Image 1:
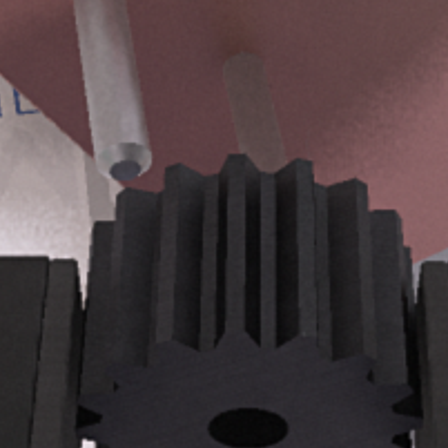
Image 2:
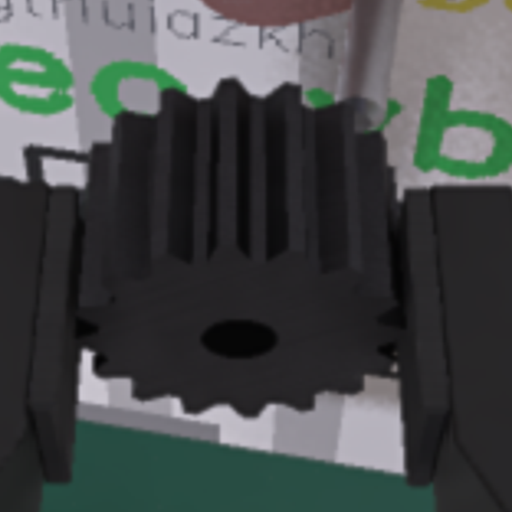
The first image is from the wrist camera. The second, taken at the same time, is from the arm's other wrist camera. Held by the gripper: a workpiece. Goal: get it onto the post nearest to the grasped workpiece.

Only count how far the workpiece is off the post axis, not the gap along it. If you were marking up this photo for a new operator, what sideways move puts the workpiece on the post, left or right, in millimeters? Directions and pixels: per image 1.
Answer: Left, 9.9 mm

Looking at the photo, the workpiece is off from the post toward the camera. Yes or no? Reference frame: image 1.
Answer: No

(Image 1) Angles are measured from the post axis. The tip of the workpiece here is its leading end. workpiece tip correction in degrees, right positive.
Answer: -10

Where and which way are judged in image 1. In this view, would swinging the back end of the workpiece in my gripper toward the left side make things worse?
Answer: Yes
